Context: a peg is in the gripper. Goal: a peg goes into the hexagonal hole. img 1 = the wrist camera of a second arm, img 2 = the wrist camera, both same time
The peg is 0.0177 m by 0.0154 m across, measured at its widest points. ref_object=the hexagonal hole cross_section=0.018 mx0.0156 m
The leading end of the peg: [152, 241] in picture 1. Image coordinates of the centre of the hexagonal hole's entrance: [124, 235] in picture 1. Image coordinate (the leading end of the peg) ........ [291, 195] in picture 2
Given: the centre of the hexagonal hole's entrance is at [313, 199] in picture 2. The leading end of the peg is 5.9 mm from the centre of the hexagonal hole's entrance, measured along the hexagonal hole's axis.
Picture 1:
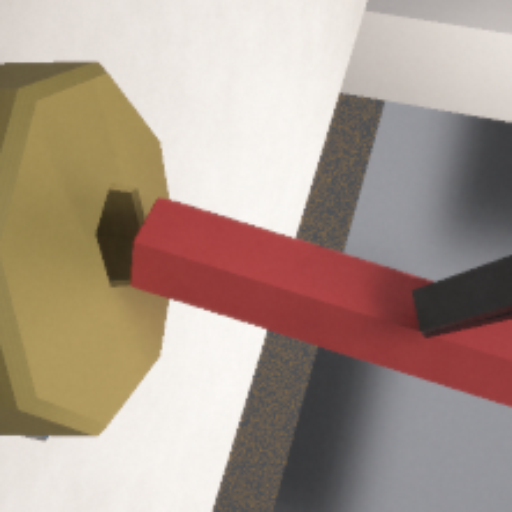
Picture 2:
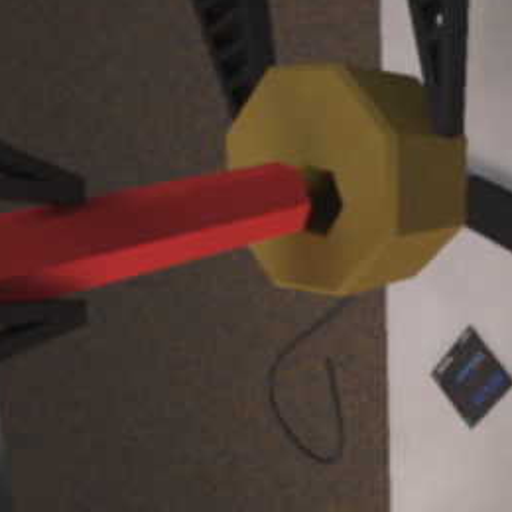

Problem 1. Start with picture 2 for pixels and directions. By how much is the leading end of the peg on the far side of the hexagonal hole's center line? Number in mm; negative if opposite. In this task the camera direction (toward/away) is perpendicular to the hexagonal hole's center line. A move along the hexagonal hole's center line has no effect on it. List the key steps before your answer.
Picture 2: tip at [291, 195], hexagonal hole at [313, 199]
Picture 1: tip at [152, 241], hexagonal hole at [124, 235]
Let g be the gap along the axis, d the offset away from picture 2's camera, and s the offset downward in picture 2
s ≈ -1.5 mm
In picture 2 it looks 5.2 mm out along the axis: 0.68 g + 0.73 d = 5.2
In picture 1 it looks 4.5 mm out along the axis: 0.9 g - 0.13 d + 0.41 s = 4.5
Solving: g = 5.9 mm, d = 1.6 mm
=> 1.6
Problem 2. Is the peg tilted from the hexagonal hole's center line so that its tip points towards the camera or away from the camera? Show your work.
If it were straight, the peg would be seen about 45° from end-on
It's seen about 61° from end-on
Its rear end leans 61 - 45 = 16° away from the camera, so its tip points towards the camera
=> towards
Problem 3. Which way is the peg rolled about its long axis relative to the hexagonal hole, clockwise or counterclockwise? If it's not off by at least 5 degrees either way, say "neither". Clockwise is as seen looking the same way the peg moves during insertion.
neither
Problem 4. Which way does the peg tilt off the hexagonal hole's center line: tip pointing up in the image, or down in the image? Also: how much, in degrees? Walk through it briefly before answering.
Tip at [291, 195]
50 mm back along its center line: [69, 246]
If it were straight, that would be at [91, 208]
The difference has a component of 36.8 px down in the image
At about 5.35 px/mm, that's 36.8 / 5.35 = 6.9 mm
Its rear end leans asin(6.9 / 50) = 8° that way, so its tip points up in the image
=> 8 degrees up
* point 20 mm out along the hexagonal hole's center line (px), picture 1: [237, 235]
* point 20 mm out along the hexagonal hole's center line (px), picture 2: [252, 204]
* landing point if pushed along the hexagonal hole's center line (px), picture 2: [308, 193]
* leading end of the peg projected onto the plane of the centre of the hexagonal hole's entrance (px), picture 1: [119, 241]
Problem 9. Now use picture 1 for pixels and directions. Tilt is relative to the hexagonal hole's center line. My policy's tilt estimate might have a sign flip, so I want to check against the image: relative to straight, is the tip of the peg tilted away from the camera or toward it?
The tip is tilted toward the camera.
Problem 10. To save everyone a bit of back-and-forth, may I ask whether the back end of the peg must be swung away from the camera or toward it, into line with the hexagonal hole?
Toward
